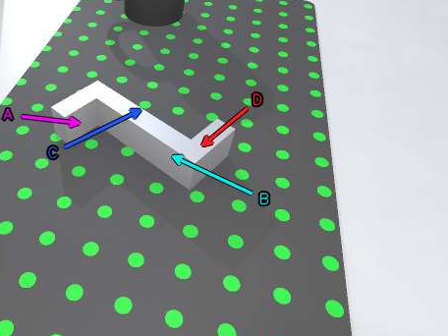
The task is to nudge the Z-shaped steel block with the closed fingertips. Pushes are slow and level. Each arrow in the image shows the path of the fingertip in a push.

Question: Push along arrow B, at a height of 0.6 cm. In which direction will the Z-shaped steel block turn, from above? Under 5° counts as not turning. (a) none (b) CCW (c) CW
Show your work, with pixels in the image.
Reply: The push goes from [251, 193] to [173, 156].
In the image, it goes mostly left.
The center of mass is at [140, 131]. Projected to the push's height, it's at [140, 139].
The push's line passes through the center of mass.
Pushing left, through the center of mass, slides it with almost no turn.
Answer: a
